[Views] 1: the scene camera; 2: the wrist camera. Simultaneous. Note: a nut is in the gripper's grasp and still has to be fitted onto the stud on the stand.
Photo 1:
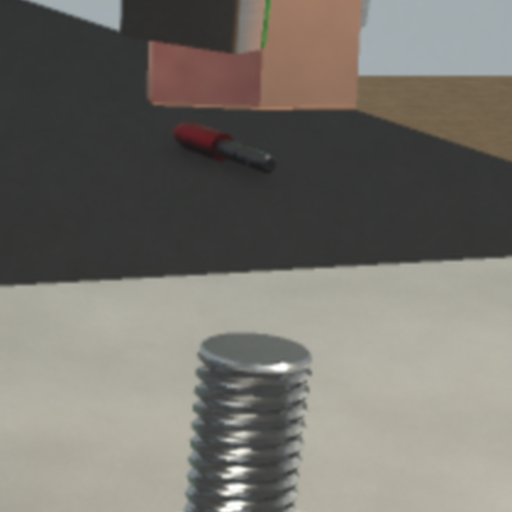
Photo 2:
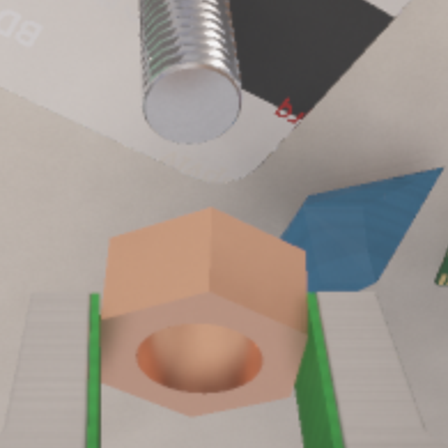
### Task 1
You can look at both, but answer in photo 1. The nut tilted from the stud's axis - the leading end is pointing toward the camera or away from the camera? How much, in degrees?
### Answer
Toward, 6 degrees
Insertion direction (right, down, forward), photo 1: [-0.07, 0.92, 0.38]

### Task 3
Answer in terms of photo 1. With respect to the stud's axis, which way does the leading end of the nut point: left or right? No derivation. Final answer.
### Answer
Right

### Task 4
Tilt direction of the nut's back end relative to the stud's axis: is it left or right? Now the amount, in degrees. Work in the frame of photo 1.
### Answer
Left, 3 degrees
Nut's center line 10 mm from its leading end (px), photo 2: [200, 337]
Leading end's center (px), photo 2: [202, 277]
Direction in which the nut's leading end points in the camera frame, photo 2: [0.10, -0.81, 0.58]
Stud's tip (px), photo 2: [192, 107]
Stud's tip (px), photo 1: [256, 348]
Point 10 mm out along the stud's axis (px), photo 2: [195, 148]
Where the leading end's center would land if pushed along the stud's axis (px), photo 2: [191, 130]
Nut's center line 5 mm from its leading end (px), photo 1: [249, 64]
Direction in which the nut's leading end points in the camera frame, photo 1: [-0.02, 0.96, 0.27]

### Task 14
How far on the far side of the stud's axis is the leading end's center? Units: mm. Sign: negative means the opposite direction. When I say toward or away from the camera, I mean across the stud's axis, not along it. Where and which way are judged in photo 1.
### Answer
2

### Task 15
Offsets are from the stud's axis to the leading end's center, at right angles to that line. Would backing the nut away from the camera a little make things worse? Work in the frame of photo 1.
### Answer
Yes
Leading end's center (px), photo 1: [248, 104]
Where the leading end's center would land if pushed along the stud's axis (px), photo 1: [226, 342]
